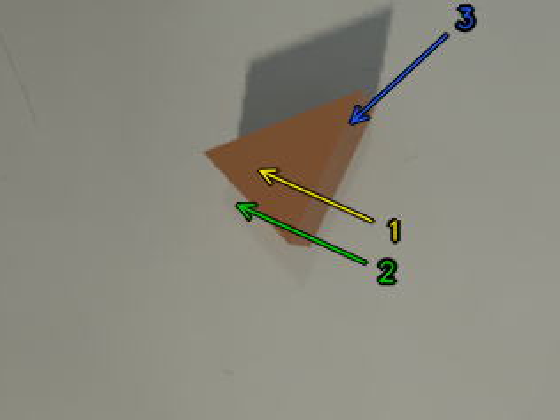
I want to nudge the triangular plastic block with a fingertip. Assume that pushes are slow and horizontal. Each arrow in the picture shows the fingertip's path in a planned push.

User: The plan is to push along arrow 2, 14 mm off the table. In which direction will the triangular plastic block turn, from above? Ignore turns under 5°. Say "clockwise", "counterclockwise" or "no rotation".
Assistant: clockwise
